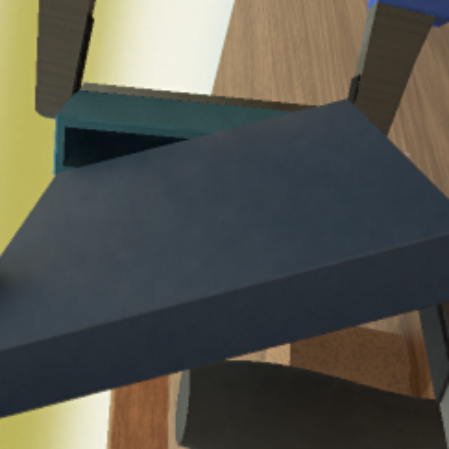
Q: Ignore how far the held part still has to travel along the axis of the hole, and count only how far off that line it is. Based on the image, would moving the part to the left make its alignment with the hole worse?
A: Yes
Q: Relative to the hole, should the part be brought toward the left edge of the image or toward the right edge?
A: It should be brought toward the right edge.
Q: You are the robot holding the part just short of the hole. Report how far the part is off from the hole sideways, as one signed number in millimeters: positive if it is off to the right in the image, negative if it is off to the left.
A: -1 mm
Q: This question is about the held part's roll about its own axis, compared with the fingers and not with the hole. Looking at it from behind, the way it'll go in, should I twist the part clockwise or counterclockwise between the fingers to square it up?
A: clockwise
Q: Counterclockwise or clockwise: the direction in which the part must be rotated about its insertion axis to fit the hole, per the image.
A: clockwise
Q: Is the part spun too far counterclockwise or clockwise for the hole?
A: Counterclockwise
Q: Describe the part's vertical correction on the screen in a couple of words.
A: Move it down
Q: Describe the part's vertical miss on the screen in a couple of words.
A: Too far up
